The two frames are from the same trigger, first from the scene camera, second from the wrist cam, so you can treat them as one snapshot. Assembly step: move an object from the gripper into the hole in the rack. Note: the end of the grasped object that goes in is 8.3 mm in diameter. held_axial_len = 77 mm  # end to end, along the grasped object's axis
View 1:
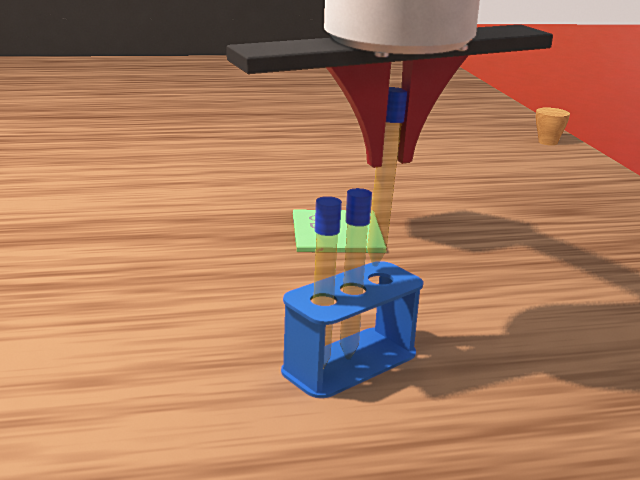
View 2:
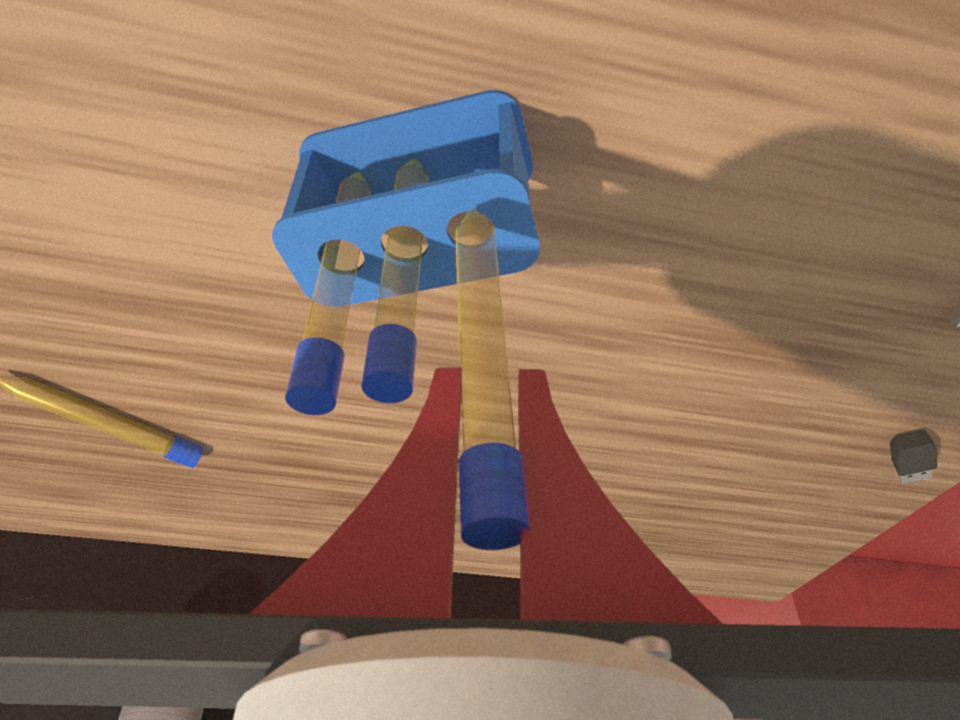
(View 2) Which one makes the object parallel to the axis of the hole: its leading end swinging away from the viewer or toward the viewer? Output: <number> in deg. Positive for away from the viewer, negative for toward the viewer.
-1
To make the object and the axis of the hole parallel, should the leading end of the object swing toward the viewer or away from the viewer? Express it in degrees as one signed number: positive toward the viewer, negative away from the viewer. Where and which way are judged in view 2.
1
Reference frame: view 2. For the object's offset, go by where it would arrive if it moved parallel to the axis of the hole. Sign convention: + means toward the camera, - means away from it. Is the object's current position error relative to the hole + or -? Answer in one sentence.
The error is +.
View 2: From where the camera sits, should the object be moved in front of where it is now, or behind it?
behind
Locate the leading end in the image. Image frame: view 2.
(473, 212)
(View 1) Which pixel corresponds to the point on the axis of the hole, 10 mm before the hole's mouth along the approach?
(382, 257)
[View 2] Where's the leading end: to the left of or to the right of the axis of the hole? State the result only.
right
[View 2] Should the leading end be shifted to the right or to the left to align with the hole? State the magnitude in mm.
left, 0.6 mm
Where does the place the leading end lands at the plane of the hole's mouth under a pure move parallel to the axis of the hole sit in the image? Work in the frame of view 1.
(374, 271)
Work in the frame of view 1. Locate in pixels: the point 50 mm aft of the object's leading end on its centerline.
(387, 154)
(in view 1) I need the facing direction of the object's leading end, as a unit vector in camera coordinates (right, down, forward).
[-0.07, 0.93, 0.37]
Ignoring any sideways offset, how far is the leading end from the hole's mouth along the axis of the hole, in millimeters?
2.7 mm
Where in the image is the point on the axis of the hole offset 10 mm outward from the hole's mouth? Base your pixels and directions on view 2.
(469, 259)
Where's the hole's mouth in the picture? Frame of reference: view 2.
(470, 230)
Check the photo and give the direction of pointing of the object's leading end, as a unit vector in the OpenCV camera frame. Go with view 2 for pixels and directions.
[-0.05, -0.74, 0.67]
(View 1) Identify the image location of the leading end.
(374, 265)
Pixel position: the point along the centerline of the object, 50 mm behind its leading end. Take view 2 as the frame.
(485, 389)
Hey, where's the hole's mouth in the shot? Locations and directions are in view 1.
(380, 278)
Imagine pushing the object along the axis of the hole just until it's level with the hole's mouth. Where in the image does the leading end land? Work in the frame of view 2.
(473, 205)
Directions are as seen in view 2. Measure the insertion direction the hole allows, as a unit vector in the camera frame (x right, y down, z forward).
[0.00, -0.76, 0.65]
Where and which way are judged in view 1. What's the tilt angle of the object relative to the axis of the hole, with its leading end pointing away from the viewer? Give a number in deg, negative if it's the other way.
-3
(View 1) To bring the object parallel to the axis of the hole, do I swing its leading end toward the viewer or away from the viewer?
away
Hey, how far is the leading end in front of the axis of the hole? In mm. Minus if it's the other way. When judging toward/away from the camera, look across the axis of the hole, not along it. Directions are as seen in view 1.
-6.5
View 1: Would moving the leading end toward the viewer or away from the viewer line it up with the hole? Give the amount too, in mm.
toward, 6.5 mm
